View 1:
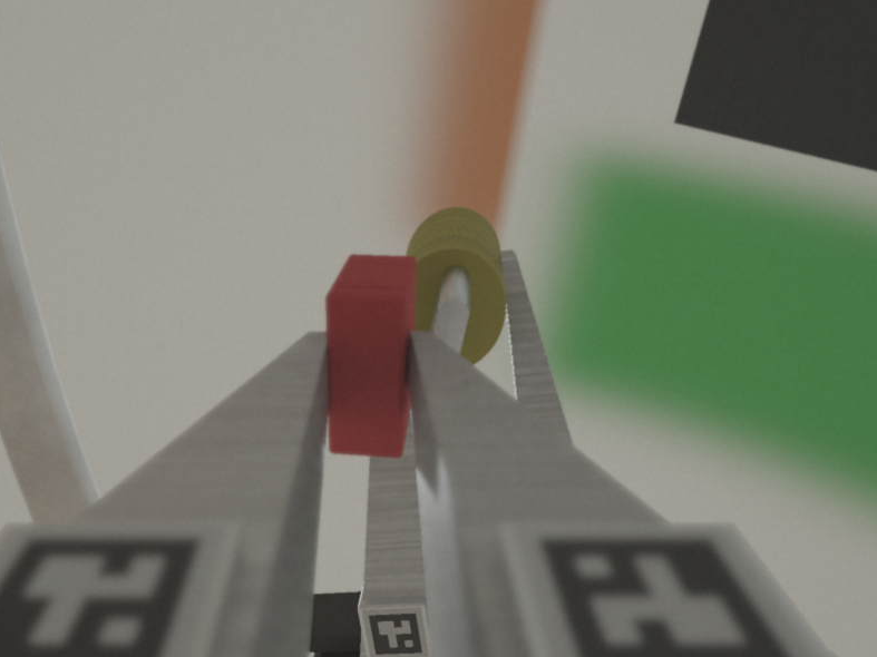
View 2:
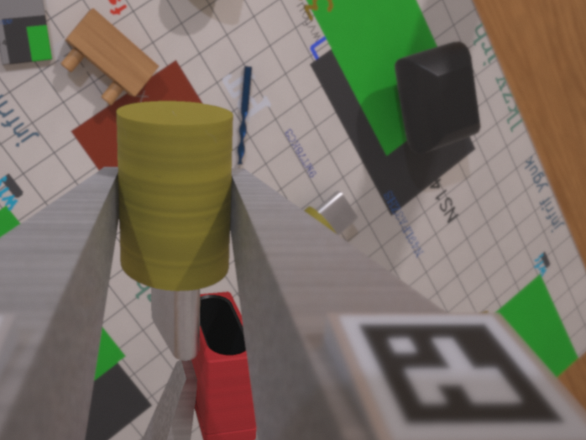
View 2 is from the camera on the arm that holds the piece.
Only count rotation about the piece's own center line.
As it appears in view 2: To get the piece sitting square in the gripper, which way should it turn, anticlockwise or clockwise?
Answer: Clockwise
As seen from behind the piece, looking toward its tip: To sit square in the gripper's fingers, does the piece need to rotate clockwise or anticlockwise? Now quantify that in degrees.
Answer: Clockwise, 19°
